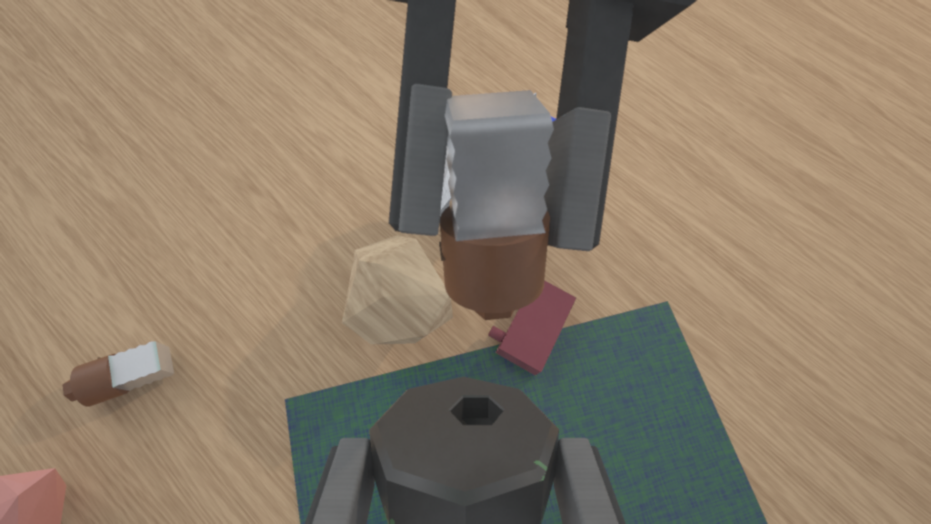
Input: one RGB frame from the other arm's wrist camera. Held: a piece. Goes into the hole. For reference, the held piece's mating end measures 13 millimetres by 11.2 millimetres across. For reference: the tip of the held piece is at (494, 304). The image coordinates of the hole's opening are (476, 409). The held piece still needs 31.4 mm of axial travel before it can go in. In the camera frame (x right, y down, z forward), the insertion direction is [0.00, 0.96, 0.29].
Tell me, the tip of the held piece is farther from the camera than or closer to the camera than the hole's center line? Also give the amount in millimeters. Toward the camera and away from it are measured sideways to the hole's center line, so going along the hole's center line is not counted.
0.7 mm closer

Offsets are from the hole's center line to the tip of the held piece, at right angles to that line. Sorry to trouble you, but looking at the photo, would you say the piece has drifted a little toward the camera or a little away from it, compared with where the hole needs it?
toward

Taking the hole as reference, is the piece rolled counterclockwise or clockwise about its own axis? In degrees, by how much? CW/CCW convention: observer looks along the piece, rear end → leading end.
6° counterclockwise

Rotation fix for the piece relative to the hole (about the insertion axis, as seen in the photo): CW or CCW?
CW

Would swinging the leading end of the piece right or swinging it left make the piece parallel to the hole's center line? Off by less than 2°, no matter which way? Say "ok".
ok

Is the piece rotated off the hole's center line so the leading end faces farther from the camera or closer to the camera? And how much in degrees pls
19° farther

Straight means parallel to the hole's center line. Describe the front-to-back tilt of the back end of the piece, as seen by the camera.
Leaning toward the camera
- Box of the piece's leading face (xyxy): [471, 290, 517, 320]
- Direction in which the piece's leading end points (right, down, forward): [0.04, 0.80, 0.59]
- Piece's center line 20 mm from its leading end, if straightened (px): (495, 227)
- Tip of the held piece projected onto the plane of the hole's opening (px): (491, 411)
